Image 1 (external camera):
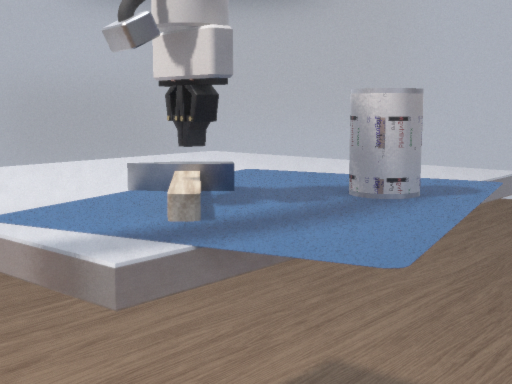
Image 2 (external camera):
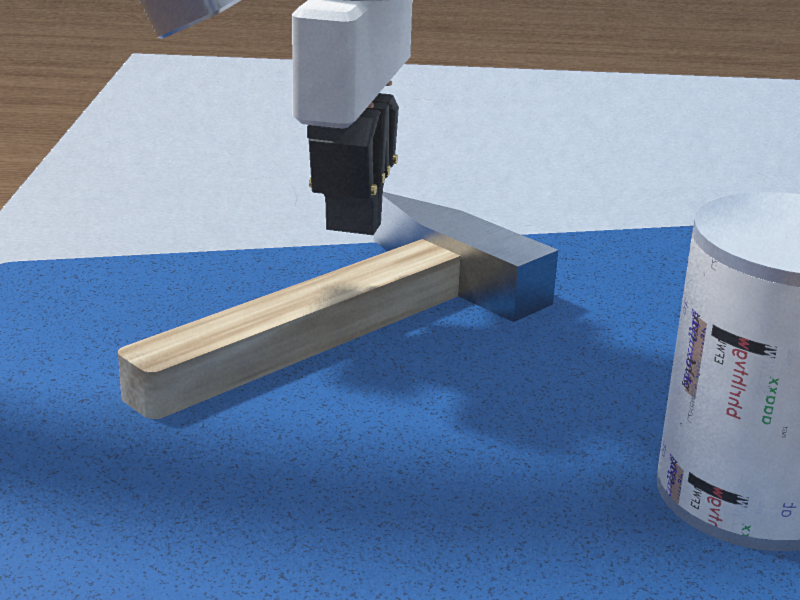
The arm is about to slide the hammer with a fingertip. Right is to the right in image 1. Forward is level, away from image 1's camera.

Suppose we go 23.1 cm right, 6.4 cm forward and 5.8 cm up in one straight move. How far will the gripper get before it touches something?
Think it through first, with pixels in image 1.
Path of the gripper's tip: (192, 146) to (414, 87)
Height above the table: 5.3 cm to 11.2 cm
After 15.1 cm, a finger hits the can at (355, 88).
Answer: About 15.1 cm
